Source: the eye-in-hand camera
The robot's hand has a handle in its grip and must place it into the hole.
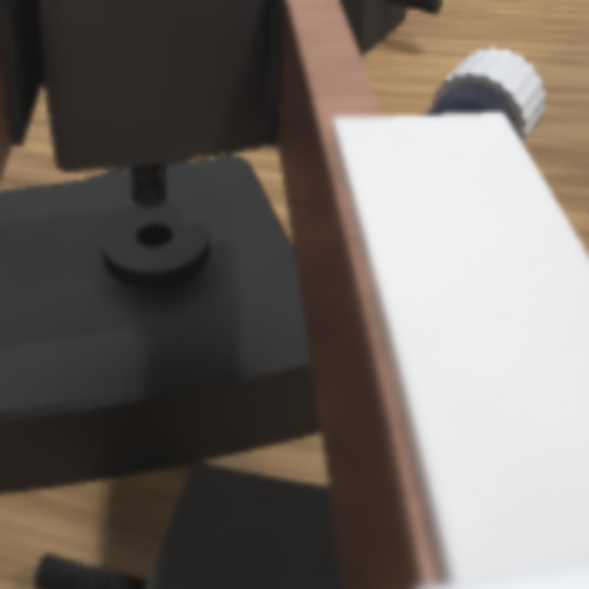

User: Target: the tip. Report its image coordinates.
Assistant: (149, 198)
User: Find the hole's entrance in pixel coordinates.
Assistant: (154, 235)
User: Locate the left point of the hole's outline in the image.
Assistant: (135, 237)
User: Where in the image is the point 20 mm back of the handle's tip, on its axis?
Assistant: (146, 94)
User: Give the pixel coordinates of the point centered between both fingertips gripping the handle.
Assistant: (148, 9)
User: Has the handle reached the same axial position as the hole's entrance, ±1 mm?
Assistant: No
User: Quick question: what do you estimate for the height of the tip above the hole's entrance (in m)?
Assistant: 0.0107
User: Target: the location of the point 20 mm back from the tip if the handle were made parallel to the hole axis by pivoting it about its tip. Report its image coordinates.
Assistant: (139, 95)
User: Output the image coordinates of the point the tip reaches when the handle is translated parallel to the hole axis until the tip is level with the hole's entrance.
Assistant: (154, 246)
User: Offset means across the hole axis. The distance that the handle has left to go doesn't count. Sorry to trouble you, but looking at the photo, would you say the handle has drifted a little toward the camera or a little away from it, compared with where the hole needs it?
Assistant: toward
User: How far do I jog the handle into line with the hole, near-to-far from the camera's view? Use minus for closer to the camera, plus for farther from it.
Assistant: +3.1 mm
